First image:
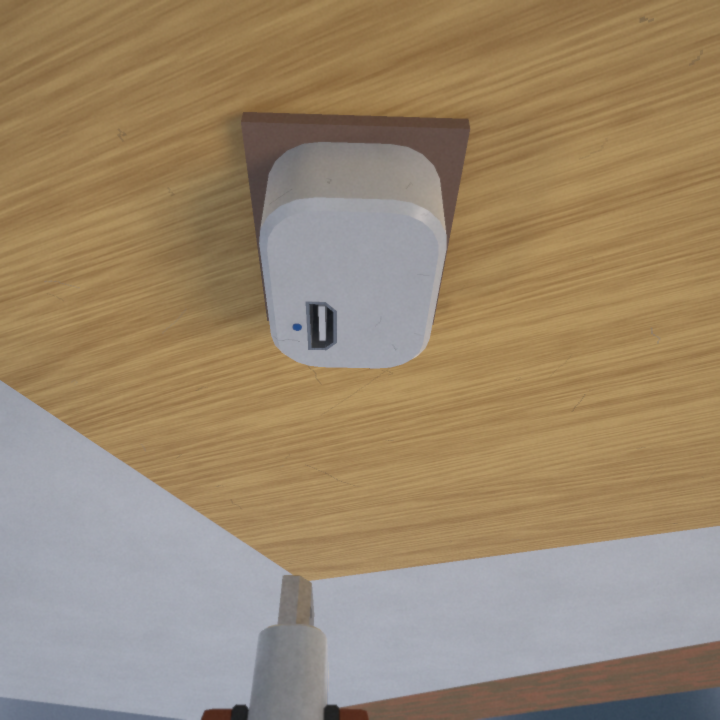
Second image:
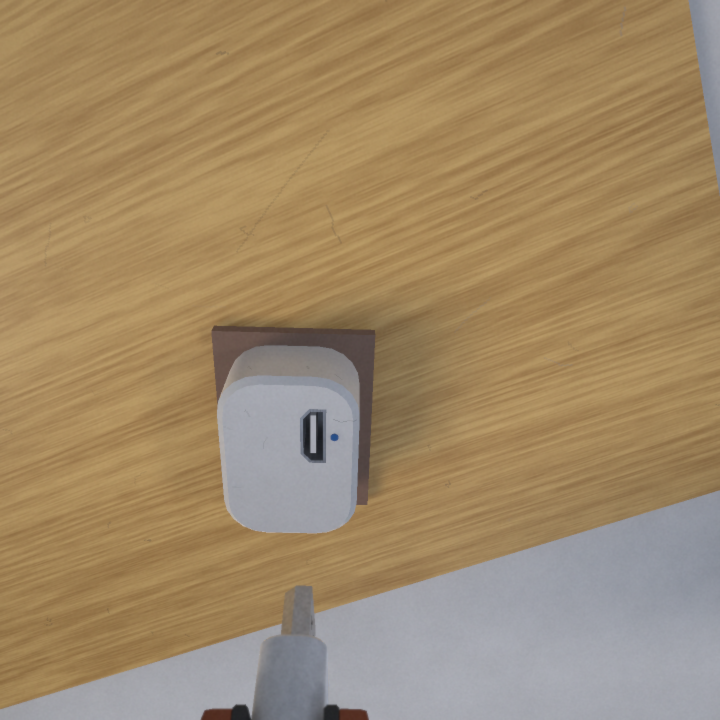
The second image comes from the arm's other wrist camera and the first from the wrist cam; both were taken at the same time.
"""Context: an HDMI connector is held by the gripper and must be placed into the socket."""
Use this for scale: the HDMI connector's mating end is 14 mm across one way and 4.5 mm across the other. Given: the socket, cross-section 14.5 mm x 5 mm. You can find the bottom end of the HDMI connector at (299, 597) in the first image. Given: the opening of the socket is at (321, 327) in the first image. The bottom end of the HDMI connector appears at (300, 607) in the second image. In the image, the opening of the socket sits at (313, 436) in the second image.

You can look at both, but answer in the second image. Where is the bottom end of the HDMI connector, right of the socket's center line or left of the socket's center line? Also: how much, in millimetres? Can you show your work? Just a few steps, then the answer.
Tip at (300, 607), socket at (313, 436)
Gap along the axis ≈ 55.3 mm
Pushed straight in, it lands at (318, 425)
Its miss has a component of 4.3 px right
Scale that way ≈ 4.05 px/mm
Offset = 4.3 / 4.05 = 1.1 mm
Answer: 1.1 mm right

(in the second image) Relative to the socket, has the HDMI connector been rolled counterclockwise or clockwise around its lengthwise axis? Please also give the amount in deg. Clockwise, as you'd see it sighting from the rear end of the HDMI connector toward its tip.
1 degree counterclockwise

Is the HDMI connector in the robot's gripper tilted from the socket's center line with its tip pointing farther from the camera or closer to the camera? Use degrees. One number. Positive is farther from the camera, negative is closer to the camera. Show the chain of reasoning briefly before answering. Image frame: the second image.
Tip at (300, 607)
10 mm back along its center line: (295, 668)
If it were straight, that would be at (295, 660)
The difference has a component of 9.6 px farther from the camera
At about 4.36 px/mm, that's 9.6 / 4.36 = 2.2 mm
Its rear end leans asin(2.2 / 10) = 13° that way, so its tip points closer to the camera
Answer: -13

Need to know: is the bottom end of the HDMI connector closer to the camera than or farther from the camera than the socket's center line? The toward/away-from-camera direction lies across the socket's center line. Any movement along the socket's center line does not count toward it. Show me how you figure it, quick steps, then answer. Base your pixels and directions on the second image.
The second image: tip at (300, 607), socket at (313, 436)
The first image: tip at (299, 597), socket at (321, 327)
Let g be the gap along the axis, d the offset away from the second image's camera, and s the offset to the right in the second image
s ≈ 1.1 mm
In the second image it looks 28.4 mm out along the axis: 0.56 g + 0.83 d = 28.4
In the first image it looks 44.5 mm out along the axis: 0.76 g - 0.64 d - 0.02 s = 44.5
Solving: g = 55.7 mm, d = -3.4 mm
Answer: Closer

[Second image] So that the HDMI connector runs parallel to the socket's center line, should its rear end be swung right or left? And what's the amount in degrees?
1 degree left
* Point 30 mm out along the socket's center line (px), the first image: (315, 451)
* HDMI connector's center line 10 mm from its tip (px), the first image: (294, 659)
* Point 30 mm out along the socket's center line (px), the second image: (304, 519)
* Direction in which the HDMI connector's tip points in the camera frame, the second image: [0.00, -0.64, 0.77]
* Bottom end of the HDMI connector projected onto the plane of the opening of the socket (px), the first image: (315, 336)

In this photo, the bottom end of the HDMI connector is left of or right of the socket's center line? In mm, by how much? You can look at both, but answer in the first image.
1.2 mm left

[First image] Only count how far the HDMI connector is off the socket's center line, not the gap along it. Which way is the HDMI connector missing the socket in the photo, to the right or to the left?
It's missing it to the left.
